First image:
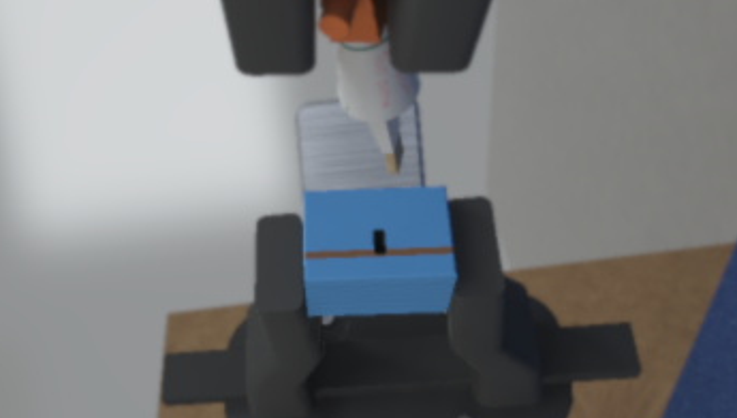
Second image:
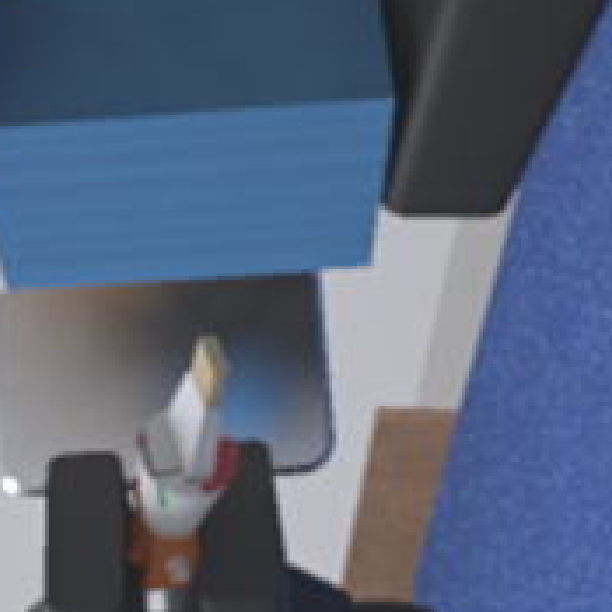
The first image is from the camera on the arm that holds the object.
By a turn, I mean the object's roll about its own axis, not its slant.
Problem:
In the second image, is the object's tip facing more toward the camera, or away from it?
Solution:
toward
